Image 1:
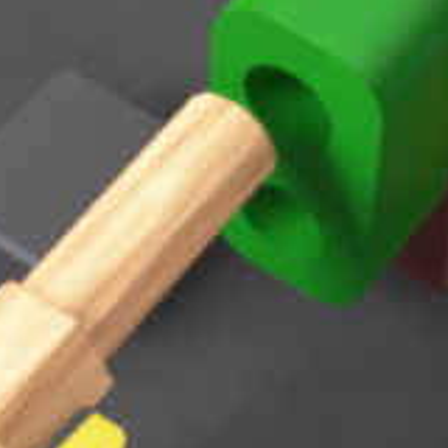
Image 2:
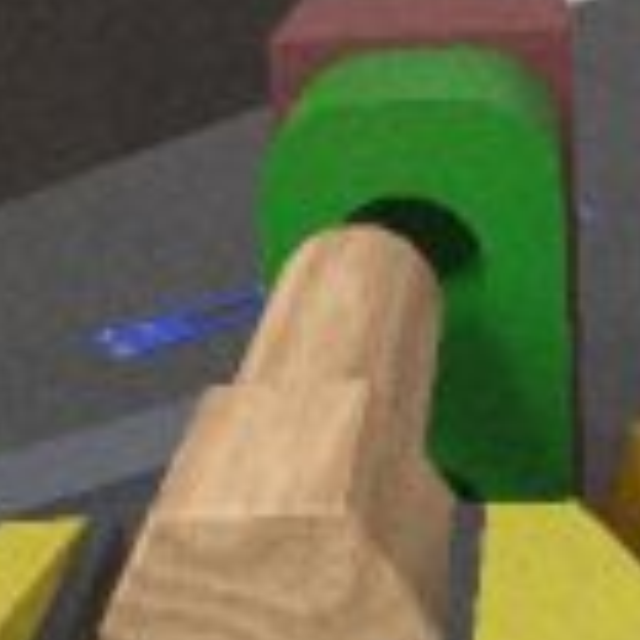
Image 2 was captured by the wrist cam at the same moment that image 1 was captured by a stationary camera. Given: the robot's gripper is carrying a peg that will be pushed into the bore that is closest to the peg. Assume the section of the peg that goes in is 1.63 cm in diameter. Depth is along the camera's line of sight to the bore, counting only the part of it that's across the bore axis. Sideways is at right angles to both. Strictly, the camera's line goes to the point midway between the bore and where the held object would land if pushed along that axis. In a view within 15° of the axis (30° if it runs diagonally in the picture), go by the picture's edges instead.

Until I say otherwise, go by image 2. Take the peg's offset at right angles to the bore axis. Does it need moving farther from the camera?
No.

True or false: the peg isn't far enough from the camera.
False

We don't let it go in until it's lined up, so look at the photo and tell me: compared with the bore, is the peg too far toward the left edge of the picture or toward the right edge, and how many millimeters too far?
Toward the left edge, 3.7 mm

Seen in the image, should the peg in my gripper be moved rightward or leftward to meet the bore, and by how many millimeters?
Rightward, 3.7 mm

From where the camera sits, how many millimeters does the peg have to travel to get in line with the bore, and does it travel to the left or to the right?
3.7 mm, to the right
